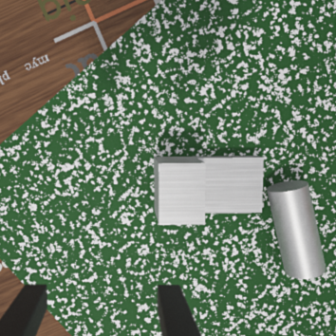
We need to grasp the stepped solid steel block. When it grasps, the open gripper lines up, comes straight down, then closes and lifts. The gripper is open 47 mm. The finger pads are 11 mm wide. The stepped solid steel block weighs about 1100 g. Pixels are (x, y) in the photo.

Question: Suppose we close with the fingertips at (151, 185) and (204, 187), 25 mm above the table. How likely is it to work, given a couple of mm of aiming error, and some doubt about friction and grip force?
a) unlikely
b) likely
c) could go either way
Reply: b
